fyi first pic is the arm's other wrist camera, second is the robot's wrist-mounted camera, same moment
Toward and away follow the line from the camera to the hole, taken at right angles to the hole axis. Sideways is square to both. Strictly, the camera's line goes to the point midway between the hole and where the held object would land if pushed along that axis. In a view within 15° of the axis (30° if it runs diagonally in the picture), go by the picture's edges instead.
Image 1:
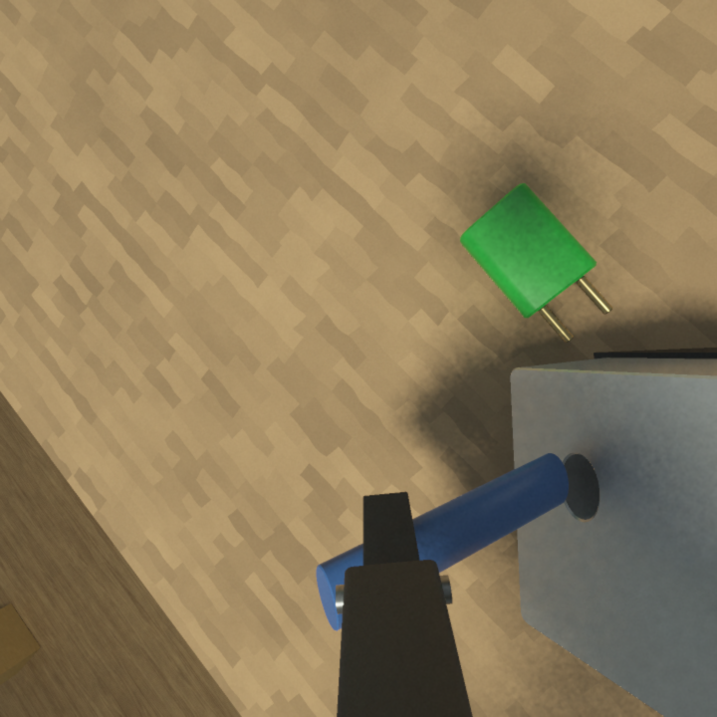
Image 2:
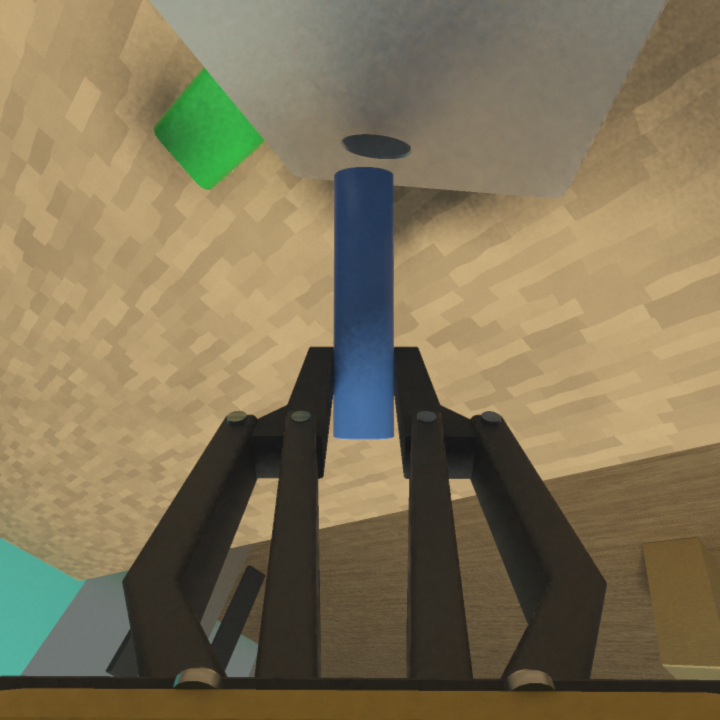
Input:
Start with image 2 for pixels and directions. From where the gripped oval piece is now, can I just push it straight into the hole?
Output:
No. Tilt the gripped oval piece's rear end 10 deg to the left and 3 deg further from the camera, pivoting on its tip. Roll it 12 deg anticlockwise, as seen from its rear end. Shift the gripped oval piece 2 mm to the right and 4 mm nearer to the camera. Then guide it straight in.
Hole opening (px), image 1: (578, 487)
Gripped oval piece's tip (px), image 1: (554, 478)
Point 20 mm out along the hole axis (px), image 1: (535, 499)
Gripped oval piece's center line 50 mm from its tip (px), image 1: (435, 541)
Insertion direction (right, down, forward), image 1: [0.89, -0.07, 0.45]
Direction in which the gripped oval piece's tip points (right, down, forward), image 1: [0.87, -0.25, 0.43]
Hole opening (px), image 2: (376, 147)
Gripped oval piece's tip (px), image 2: (363, 174)
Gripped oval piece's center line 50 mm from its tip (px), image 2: (363, 327)
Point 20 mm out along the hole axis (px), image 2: (365, 209)
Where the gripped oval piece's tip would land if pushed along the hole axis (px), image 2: (367, 151)
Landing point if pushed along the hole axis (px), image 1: (569, 474)

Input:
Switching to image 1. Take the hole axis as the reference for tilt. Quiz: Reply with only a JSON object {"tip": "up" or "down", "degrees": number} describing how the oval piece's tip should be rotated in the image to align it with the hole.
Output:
{"tip": "down", "degrees": 9}

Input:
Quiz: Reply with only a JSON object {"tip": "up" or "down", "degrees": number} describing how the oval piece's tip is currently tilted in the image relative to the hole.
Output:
{"tip": "up", "degrees": 9}
